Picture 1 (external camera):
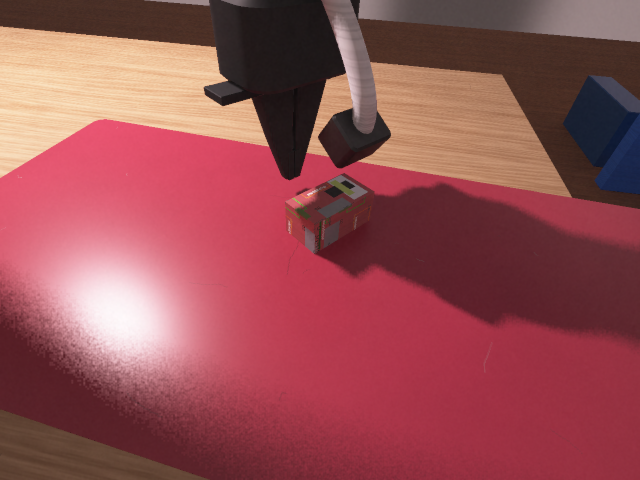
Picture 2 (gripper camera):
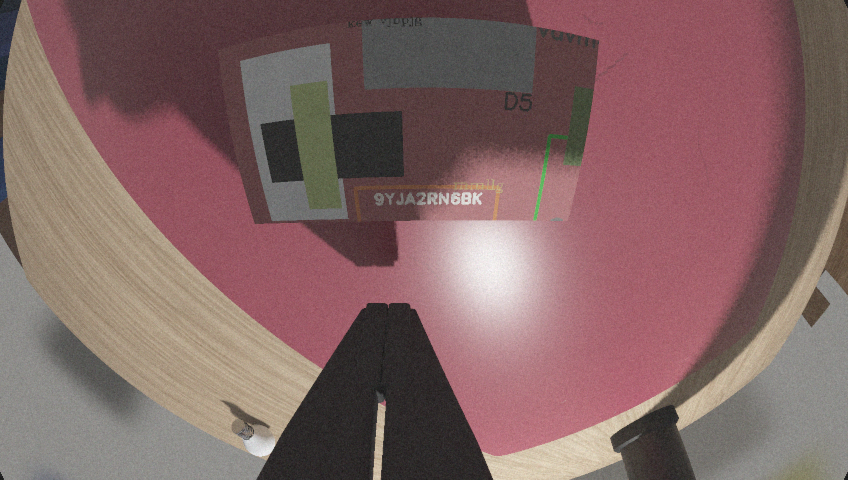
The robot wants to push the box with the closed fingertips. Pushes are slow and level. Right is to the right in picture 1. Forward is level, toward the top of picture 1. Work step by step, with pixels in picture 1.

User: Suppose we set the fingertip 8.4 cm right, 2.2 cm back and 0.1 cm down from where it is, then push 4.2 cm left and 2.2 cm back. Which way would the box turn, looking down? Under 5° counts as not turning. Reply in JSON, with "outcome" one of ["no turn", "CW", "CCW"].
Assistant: Center of mass: (329, 211)
Path: (388, 194) to (339, 209)
Looking along the push, its line passes 0.1 cm right of the center of mass.
That leaves almost no lever to turn it.
Answer: {"outcome": "no turn"}
